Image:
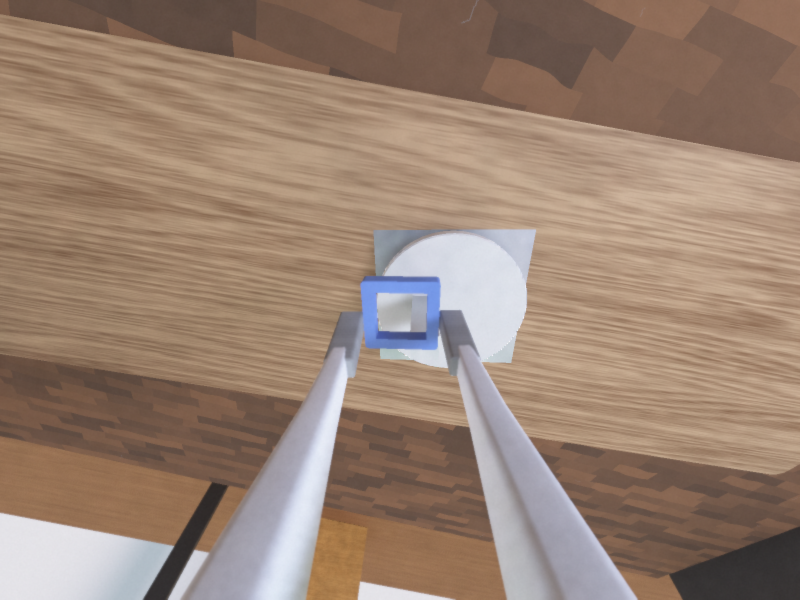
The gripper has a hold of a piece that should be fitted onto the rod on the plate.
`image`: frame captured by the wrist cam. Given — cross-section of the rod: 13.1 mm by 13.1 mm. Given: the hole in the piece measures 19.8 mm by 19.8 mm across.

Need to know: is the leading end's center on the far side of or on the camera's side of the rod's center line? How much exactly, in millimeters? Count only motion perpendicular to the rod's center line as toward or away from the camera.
camera's side, 21.9 mm

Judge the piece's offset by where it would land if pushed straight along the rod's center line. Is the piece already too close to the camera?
Yes

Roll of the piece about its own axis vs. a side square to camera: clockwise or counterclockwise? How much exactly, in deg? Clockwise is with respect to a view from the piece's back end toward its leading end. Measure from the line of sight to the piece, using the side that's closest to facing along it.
counterclockwise, 8°

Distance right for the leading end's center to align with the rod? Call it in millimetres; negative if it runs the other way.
10.3

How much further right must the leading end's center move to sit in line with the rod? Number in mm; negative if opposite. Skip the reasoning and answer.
10.3
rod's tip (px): (424, 347)
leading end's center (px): (401, 310)
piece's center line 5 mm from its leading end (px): (400, 316)
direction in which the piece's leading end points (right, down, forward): [0.07, -0.42, 0.90]
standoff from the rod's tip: 6.6 mm
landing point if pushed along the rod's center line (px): (402, 302)
